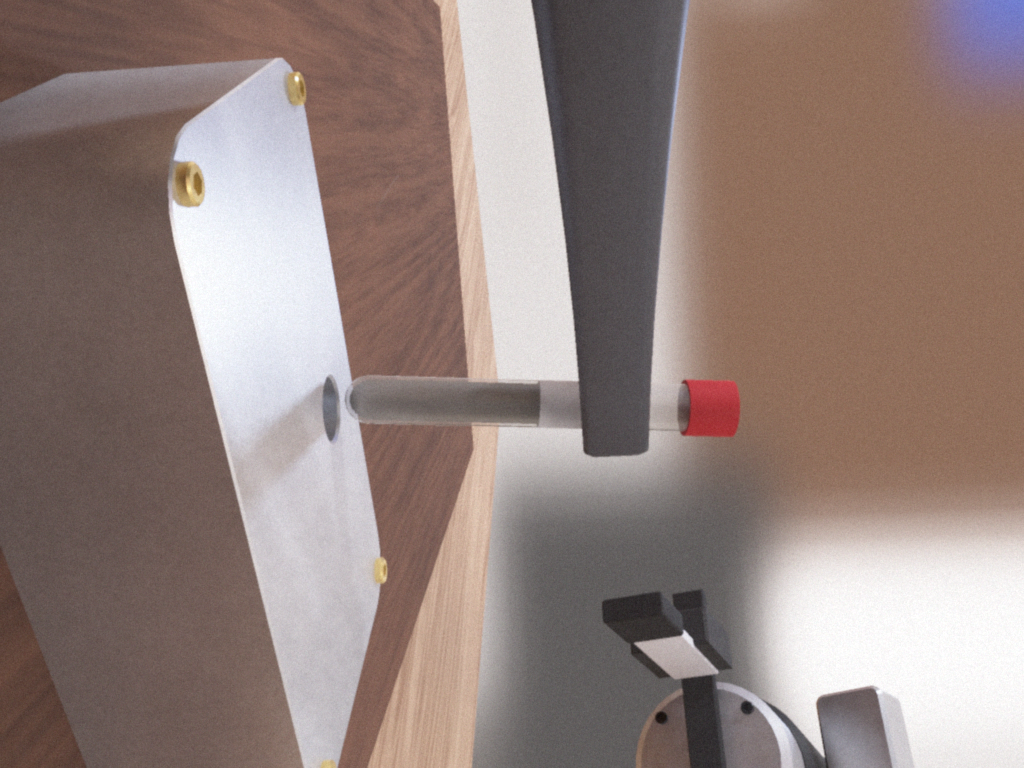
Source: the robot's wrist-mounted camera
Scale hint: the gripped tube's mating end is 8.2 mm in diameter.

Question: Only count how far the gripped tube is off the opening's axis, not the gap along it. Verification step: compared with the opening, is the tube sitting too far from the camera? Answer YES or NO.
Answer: YES
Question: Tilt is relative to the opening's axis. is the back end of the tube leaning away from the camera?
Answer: yes
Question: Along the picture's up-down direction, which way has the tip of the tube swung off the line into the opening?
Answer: Upward
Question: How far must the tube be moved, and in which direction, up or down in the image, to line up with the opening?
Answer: 1.6 mm down
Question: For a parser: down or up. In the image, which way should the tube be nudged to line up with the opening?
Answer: down
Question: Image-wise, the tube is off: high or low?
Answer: High
